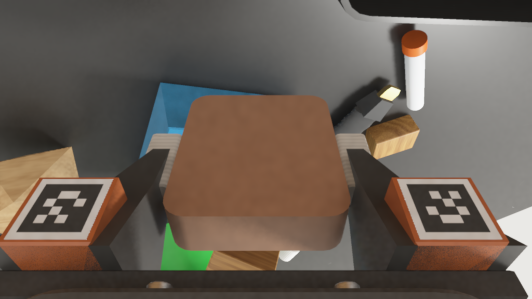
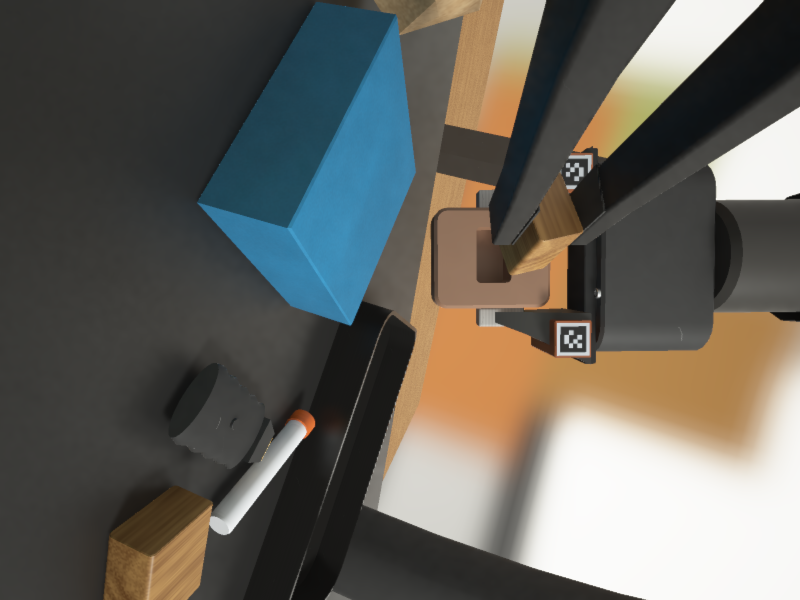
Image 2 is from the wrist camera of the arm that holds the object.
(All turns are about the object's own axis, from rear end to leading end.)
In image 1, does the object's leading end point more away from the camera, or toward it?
Toward
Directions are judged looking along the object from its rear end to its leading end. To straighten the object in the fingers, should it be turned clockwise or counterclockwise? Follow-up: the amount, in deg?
13 degrees clockwise
